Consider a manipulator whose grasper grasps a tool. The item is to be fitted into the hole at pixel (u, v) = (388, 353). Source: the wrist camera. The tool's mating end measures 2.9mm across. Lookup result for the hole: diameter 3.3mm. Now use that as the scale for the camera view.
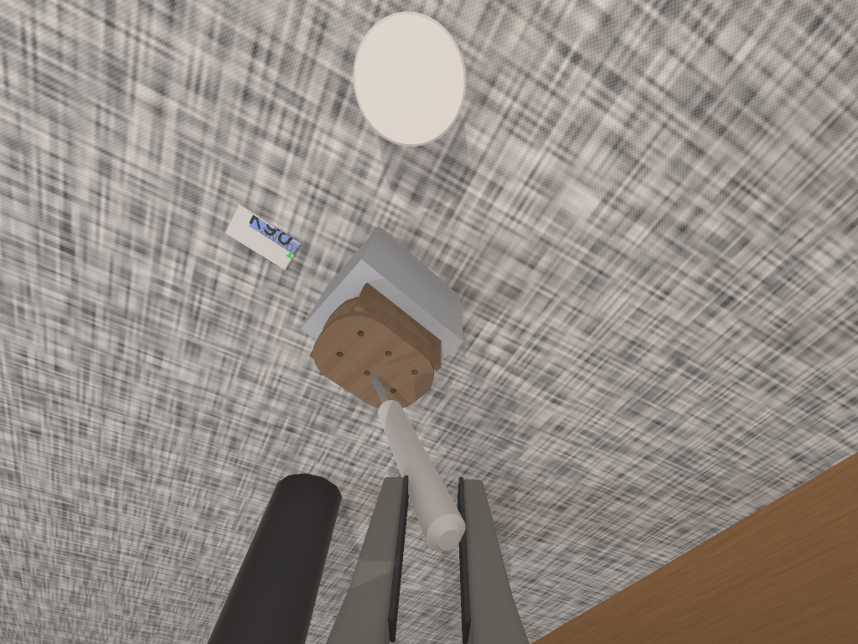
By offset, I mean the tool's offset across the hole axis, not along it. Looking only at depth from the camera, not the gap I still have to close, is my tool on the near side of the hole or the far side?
It's on the far side.
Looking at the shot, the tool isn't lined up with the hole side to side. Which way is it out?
Left
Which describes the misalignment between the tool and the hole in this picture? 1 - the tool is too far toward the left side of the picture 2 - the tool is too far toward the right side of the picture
1
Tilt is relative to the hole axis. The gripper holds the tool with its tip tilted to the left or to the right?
The tip is tilted to the left.
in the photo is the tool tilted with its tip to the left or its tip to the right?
left
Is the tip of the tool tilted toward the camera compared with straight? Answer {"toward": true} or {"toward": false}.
{"toward": false}
